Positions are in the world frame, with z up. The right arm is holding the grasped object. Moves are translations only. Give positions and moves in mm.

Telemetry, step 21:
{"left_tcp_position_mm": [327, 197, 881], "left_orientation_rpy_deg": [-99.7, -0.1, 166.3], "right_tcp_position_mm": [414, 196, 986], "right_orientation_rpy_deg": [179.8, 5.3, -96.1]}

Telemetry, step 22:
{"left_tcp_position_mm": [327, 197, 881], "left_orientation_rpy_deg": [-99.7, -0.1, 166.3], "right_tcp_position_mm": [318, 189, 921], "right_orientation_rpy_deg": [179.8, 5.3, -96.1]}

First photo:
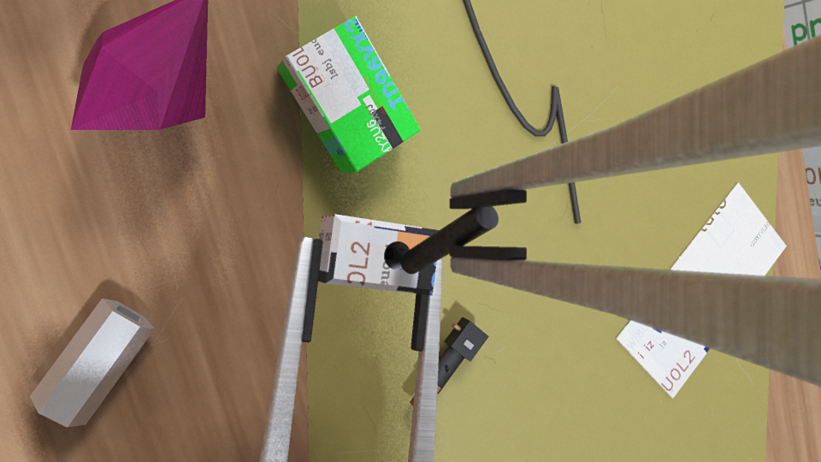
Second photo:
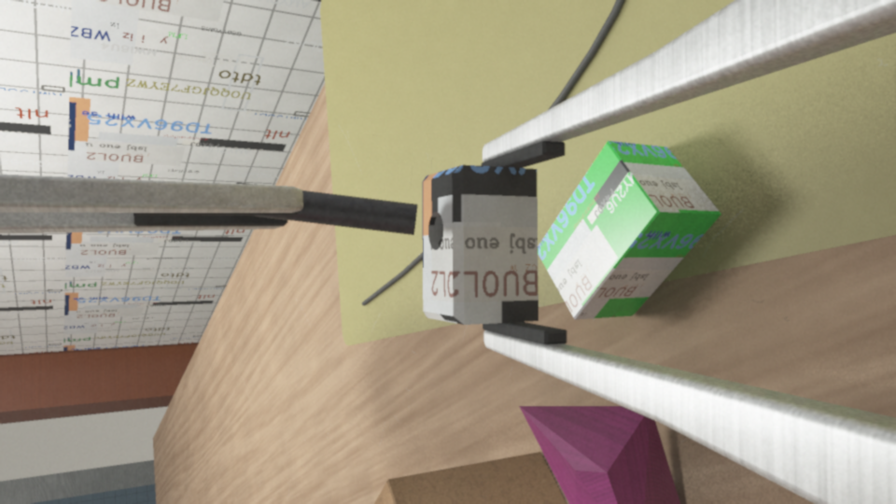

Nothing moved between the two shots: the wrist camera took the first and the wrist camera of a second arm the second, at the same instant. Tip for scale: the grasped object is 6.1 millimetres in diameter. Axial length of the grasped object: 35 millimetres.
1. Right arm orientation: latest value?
[179.8, 5.3, -96.1]
